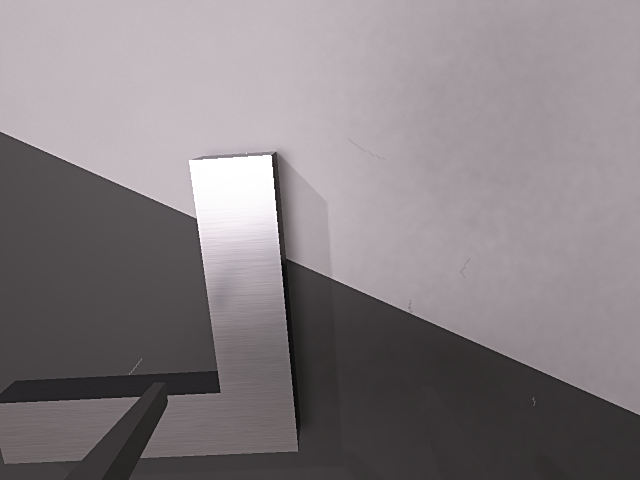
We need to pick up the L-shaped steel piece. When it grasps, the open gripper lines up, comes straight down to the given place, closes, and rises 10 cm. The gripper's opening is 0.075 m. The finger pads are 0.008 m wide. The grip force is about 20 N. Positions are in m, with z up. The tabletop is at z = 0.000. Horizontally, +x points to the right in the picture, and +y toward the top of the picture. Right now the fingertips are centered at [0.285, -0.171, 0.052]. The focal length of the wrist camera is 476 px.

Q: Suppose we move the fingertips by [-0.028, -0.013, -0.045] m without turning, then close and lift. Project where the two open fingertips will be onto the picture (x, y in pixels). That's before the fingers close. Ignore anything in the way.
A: [137, 355] and [326, 357]

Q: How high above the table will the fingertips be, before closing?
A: 0.006 m

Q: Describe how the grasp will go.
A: It's held firmly, and lifts cleanly.
